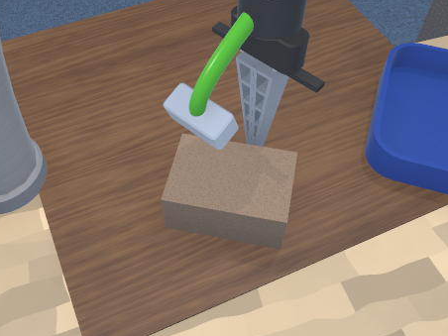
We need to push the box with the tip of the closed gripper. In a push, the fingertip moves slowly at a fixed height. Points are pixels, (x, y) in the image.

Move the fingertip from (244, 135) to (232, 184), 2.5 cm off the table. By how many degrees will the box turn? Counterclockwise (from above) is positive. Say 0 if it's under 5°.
0
